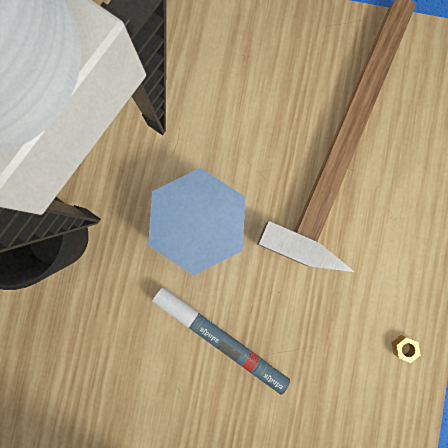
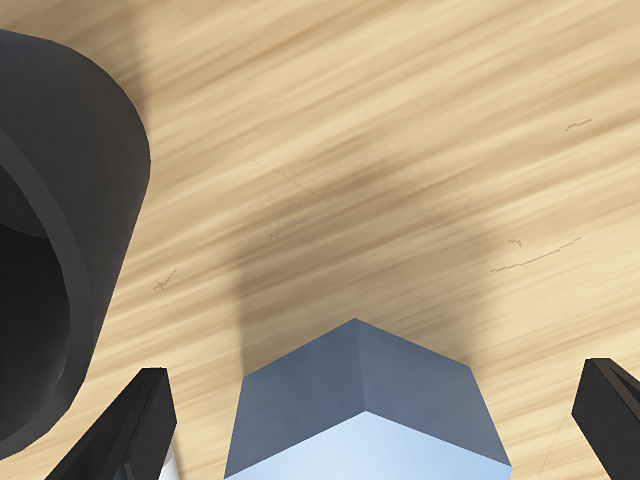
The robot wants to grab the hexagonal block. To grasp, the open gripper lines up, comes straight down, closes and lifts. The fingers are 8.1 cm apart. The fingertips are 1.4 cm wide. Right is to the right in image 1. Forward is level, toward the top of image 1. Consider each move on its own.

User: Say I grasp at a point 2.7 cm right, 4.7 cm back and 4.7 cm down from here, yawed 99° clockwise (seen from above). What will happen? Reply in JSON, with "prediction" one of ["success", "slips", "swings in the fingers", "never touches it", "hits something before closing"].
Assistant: {"prediction": "hits something before closing"}

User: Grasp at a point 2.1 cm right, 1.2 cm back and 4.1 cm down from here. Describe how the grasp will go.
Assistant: A finger catches its edge, and pushes it aside.

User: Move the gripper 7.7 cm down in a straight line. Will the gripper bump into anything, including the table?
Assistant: Yes.
